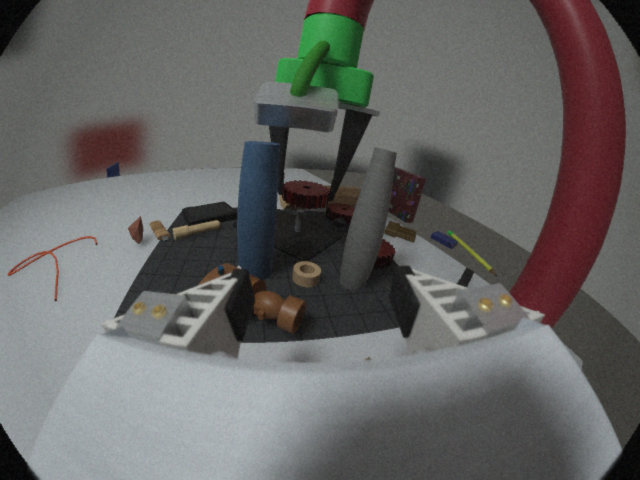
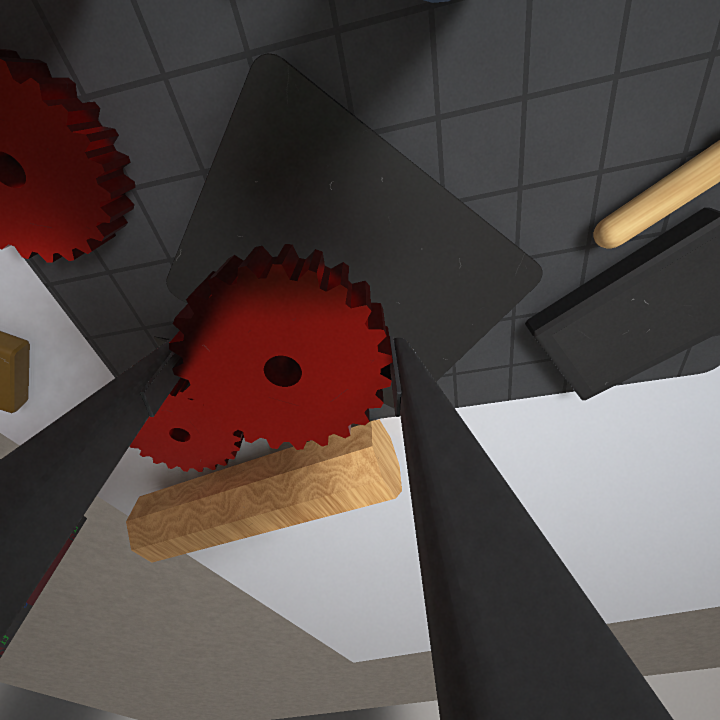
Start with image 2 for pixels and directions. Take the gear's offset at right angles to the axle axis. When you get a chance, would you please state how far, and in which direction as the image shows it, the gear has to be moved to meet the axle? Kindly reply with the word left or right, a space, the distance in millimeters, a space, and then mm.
right 3.3 mm

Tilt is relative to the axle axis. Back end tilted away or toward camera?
toward

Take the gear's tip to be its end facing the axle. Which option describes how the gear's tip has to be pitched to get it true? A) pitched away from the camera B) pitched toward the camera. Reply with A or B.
B

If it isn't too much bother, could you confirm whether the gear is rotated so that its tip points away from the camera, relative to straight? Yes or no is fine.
Yes

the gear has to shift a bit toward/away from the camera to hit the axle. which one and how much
toward, 1.3 mm
